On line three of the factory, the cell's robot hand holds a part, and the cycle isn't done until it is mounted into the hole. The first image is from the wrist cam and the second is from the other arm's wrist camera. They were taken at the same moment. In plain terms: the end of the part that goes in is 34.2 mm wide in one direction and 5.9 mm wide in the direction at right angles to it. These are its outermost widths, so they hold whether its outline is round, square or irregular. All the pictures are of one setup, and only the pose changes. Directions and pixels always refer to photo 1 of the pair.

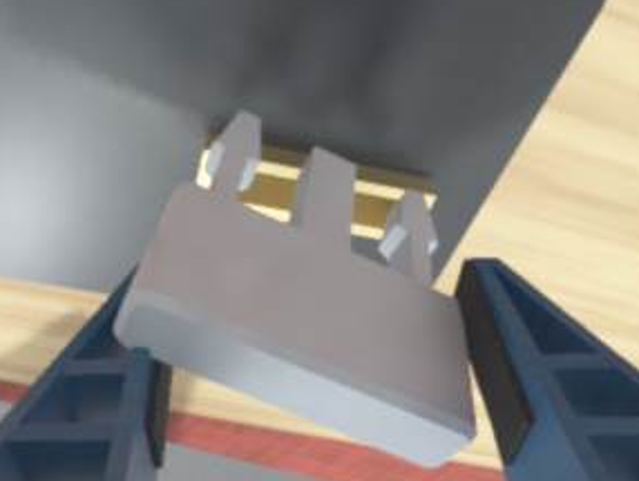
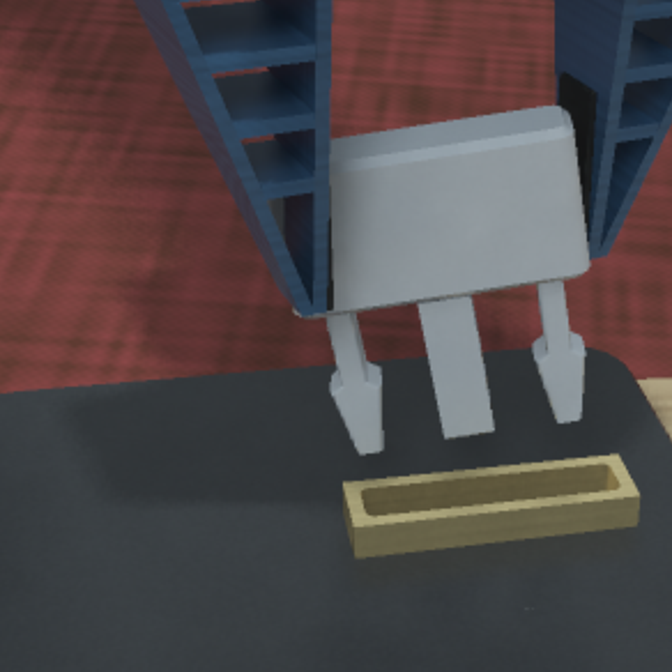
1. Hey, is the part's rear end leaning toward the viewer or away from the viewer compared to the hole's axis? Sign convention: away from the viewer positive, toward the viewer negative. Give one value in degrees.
-4
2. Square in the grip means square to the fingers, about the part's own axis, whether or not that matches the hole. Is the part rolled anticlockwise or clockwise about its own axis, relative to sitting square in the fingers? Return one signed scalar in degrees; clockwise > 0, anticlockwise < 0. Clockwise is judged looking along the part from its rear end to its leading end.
23
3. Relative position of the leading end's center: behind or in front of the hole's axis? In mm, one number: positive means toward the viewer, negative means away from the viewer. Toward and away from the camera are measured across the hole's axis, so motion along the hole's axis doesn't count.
8.8
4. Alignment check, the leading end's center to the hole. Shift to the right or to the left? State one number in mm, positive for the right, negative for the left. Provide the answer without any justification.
-2.7
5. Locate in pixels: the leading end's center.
[326, 169]
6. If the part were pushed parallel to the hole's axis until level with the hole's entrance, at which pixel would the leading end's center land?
[323, 152]

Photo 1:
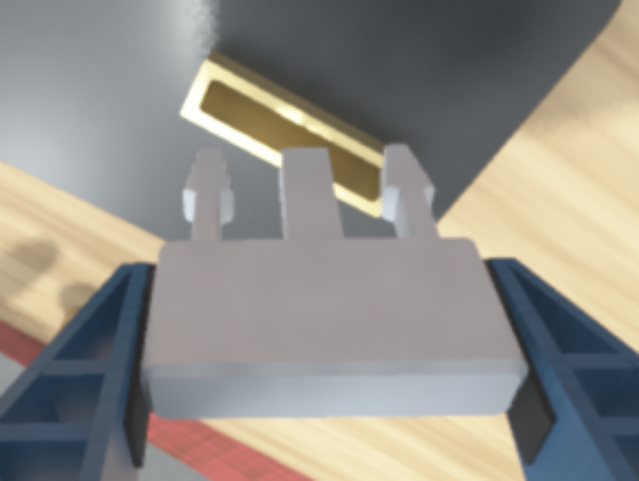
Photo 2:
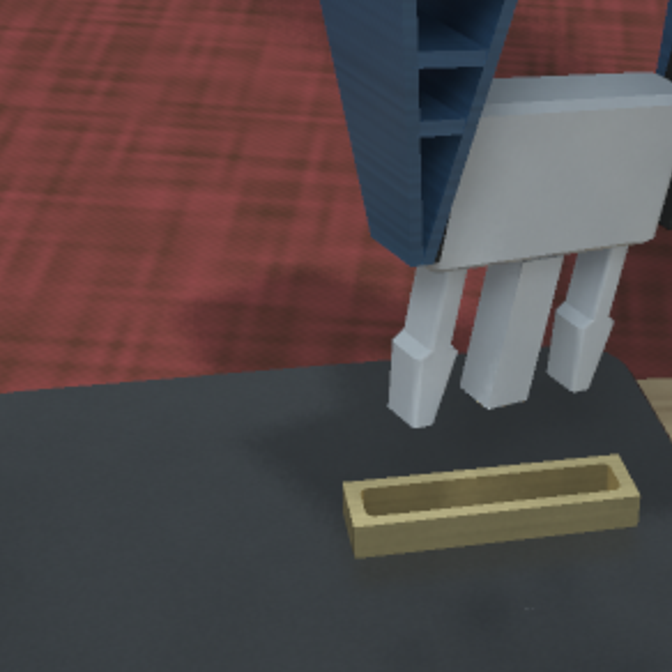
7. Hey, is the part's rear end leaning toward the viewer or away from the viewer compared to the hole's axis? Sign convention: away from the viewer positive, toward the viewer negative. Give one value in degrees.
4
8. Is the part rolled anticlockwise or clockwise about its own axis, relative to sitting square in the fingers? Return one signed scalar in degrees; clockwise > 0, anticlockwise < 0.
0
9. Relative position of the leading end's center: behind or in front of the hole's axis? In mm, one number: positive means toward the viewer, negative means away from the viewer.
3.0
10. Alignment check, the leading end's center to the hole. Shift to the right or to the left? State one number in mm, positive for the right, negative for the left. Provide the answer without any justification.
-1.6
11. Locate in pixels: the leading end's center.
[302, 163]
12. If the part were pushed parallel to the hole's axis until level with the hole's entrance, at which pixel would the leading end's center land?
[309, 128]

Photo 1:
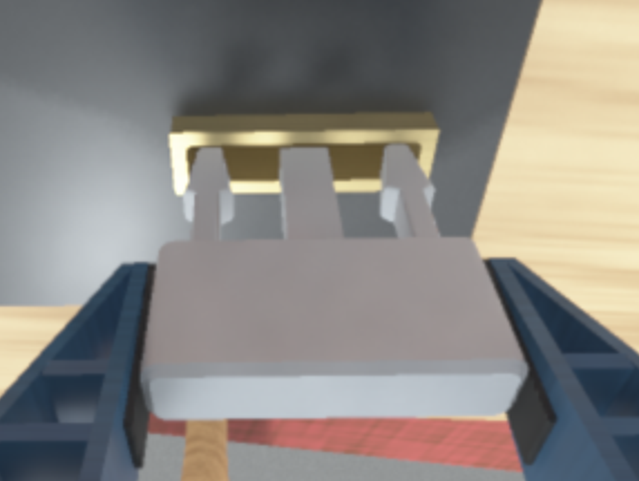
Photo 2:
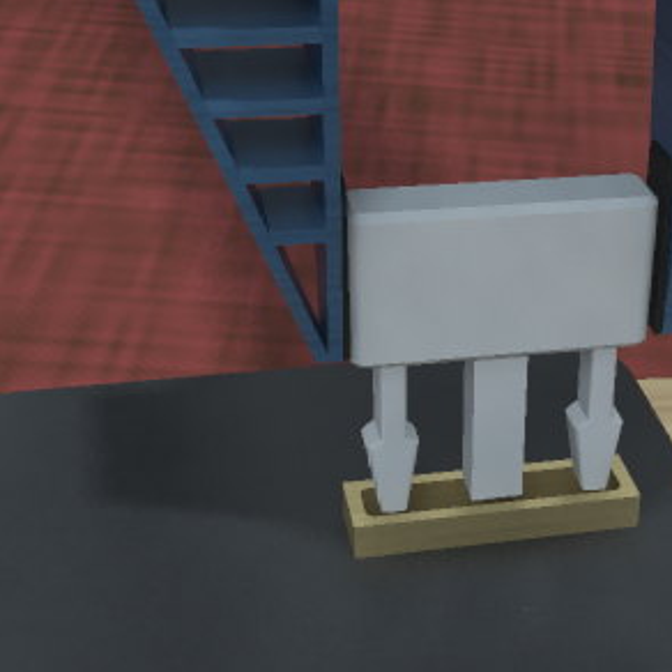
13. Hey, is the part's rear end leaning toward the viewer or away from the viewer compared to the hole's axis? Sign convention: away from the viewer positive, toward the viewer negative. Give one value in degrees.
0
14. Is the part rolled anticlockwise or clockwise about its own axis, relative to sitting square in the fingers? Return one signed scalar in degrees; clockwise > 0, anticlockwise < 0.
0
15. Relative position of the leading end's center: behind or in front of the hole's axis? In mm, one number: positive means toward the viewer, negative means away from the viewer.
0.0
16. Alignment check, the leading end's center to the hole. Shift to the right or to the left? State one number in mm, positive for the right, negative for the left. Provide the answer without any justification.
0.0
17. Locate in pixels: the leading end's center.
[302, 163]
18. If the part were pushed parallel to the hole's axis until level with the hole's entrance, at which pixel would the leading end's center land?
[302, 162]

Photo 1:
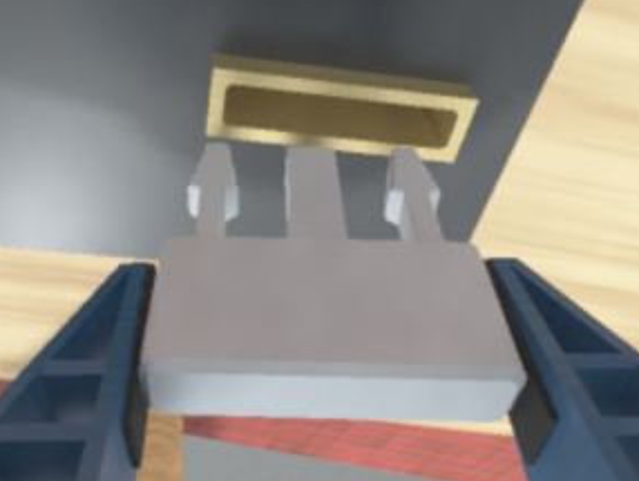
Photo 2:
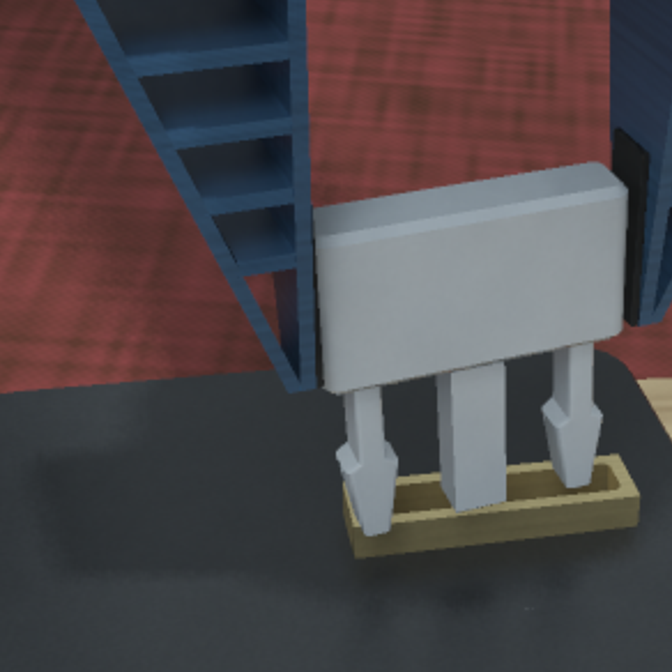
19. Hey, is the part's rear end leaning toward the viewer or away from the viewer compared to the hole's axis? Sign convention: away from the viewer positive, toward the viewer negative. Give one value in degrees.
1
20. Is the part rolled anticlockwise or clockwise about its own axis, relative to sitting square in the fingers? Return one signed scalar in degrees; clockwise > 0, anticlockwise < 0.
1
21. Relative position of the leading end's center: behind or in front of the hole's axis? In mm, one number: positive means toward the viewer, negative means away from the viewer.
-3.9
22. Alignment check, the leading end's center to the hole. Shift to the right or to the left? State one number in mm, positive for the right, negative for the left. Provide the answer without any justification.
6.0
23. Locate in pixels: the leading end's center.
[309, 162]
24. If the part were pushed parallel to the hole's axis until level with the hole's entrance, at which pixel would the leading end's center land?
[306, 151]

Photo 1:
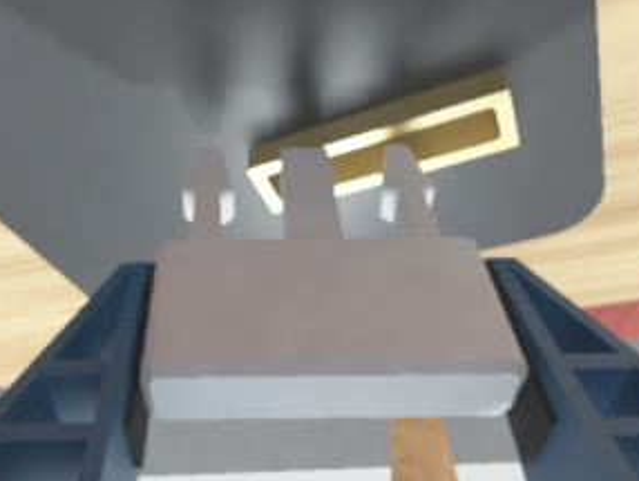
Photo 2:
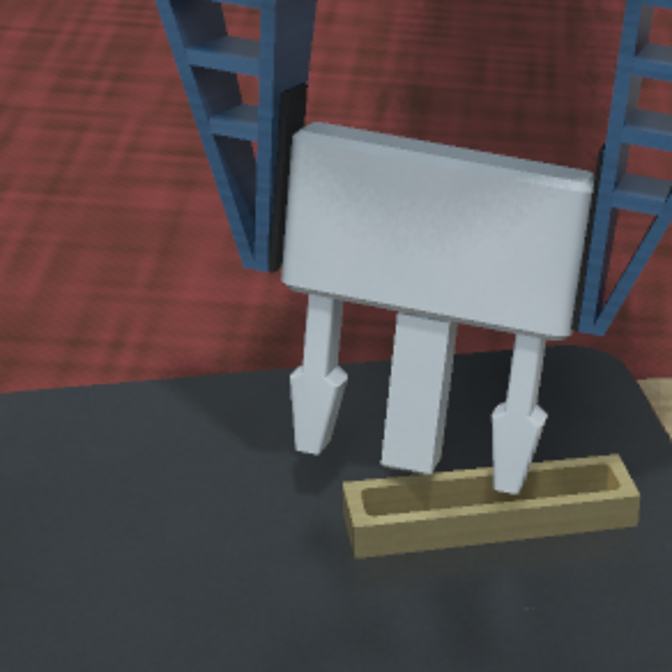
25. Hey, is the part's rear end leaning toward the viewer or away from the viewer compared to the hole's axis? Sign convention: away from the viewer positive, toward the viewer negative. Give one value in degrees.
-10
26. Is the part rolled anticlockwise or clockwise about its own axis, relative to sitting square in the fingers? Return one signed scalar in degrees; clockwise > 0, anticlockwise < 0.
0
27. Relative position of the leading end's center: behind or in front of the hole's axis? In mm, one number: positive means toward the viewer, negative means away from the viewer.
1.9
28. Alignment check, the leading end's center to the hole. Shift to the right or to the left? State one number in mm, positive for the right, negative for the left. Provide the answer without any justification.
11.1
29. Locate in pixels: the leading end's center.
[302, 163]
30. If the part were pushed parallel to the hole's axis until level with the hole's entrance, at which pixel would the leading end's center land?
[302, 154]
